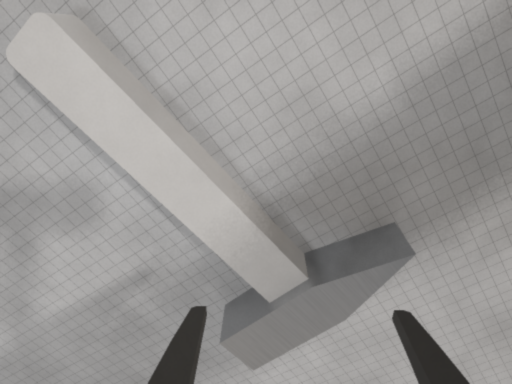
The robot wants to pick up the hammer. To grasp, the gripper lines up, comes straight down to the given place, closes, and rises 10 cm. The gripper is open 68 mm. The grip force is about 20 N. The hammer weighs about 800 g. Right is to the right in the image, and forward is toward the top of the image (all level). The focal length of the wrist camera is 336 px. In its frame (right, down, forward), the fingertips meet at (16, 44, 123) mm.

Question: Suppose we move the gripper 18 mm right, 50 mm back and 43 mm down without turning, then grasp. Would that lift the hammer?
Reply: No

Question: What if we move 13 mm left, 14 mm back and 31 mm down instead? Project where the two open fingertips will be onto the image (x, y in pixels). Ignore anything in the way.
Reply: (191, 282) and (337, 284)

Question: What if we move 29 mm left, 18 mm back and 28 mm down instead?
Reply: (156, 292) and (302, 295)

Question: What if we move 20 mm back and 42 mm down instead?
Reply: (221, 277) and (357, 280)

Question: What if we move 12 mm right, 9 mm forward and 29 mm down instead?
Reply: (244, 244) and (402, 247)

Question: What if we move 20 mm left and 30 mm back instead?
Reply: (163, 363) and (330, 367)

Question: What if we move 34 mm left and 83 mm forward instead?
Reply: (58, 71) and (319, 73)

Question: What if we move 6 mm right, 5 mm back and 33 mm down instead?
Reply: (231, 264) and (379, 266)

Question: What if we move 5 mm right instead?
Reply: (221, 310) and (407, 314)
